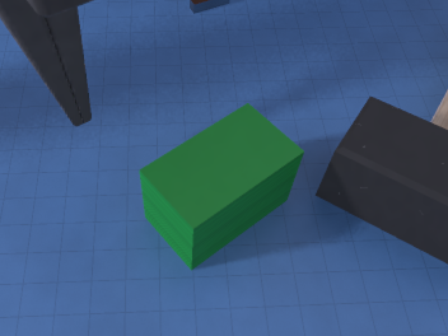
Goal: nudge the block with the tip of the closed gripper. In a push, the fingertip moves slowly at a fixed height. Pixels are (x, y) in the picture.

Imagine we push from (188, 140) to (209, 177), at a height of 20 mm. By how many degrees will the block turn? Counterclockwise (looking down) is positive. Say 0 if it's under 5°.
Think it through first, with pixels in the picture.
In the picture, it goes mostly down.
The center of mass is at (219, 186). Projected to the push's height, it's at (219, 192).
The push's line passes through the center of mass.
Pushing down, through the center of mass, slides it with almost no turn.
Answer: 0
